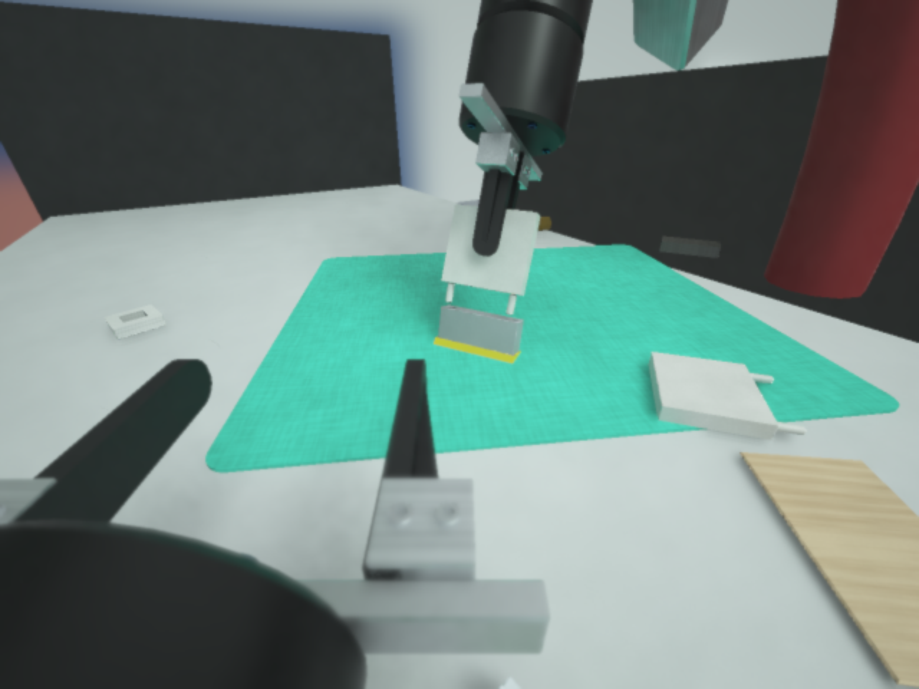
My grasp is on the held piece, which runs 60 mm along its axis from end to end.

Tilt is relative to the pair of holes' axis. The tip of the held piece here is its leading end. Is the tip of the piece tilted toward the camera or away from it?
toward
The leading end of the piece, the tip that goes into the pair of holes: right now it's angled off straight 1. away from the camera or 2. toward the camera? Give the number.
2
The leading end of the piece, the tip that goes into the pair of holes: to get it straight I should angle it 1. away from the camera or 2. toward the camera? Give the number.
1
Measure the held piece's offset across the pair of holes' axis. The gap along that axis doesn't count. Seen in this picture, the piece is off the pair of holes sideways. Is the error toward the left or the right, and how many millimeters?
Toward the left, 2.6 mm
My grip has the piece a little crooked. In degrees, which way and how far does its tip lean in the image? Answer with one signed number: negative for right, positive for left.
4°
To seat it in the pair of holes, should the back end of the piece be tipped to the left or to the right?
left
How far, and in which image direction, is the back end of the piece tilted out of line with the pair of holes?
4° to the right
